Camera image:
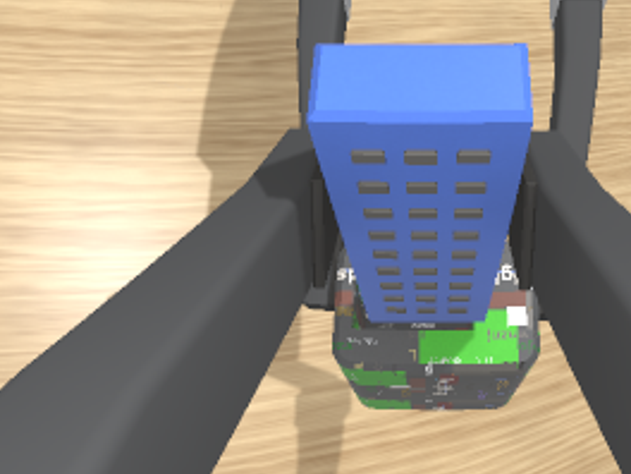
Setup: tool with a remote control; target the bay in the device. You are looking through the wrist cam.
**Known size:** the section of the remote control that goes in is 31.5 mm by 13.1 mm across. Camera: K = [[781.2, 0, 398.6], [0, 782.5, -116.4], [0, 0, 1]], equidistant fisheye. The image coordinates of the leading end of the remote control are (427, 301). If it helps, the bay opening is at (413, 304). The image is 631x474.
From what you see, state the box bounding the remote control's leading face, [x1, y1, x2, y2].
[374, 283, 480, 318]
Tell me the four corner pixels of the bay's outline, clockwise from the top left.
(354, 277), (473, 278), (474, 330), (351, 328)
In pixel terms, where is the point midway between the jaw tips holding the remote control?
(423, 179)
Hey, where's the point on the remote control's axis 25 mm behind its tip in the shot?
(426, 277)
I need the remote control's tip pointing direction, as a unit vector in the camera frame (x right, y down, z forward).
[0.04, 0.71, 0.70]
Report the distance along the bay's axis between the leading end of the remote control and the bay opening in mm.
Hard to tell at this size: probably 0 to 20 mm. A closer look would help.
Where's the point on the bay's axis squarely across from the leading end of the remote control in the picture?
(413, 300)
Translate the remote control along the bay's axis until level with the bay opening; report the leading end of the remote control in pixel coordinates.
(427, 305)
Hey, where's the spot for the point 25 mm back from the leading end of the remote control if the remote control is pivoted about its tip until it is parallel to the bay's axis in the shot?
(427, 276)
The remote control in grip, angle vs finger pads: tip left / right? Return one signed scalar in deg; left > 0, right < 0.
-1
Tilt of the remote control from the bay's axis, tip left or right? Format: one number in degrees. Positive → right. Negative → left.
0
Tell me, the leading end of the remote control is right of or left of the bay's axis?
right
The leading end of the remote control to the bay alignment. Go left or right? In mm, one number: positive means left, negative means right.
+4.1
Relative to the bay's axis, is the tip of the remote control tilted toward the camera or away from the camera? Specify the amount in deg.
1° away
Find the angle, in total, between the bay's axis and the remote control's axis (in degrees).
1
